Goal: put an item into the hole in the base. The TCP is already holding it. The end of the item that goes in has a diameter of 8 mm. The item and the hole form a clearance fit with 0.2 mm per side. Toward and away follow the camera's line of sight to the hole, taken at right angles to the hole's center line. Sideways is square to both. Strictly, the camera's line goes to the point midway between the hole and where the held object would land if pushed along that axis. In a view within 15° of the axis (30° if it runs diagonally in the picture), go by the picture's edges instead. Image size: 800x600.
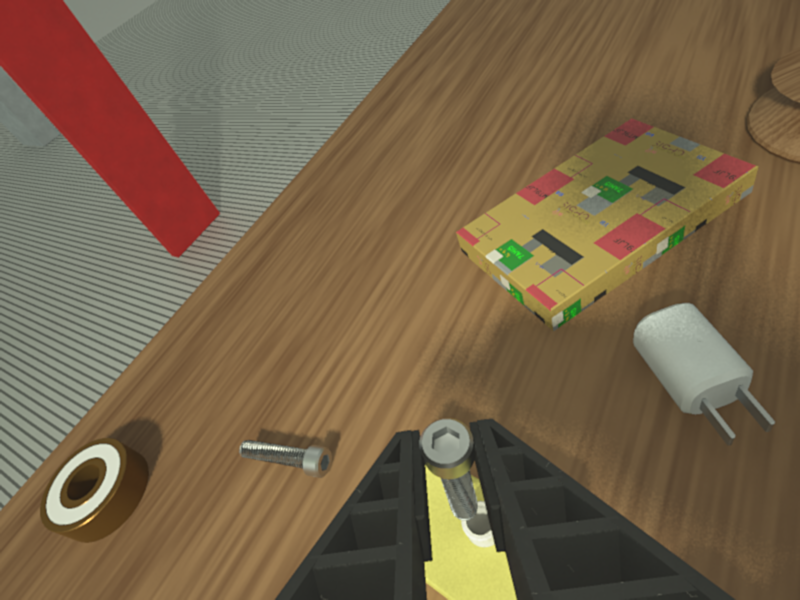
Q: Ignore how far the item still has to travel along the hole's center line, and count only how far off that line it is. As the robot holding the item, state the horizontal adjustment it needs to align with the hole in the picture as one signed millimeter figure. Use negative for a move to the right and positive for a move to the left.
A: -1.8 mm
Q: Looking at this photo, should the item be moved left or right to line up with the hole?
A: It should be moved right.
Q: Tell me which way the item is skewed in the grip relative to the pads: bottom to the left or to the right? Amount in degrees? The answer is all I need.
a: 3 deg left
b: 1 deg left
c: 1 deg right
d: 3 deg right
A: d
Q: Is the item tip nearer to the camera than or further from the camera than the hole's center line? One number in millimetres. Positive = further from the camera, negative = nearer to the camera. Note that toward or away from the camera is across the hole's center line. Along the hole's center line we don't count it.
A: 3.6
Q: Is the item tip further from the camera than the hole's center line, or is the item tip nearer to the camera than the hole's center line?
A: further
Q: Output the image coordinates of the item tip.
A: [464, 506]
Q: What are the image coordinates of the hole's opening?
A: [479, 520]
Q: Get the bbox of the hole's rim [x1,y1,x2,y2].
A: [465, 505, 494, 535]
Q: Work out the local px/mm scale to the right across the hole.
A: 3.5
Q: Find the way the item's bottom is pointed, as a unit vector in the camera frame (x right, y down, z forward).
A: [0.20, 0.66, 0.72]
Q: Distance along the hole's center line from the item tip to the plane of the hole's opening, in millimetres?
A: 5.2 mm
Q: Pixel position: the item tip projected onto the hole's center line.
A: [476, 514]
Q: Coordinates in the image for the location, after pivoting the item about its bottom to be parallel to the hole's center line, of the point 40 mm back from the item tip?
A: [428, 448]
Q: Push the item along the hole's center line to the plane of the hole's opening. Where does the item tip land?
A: [468, 512]
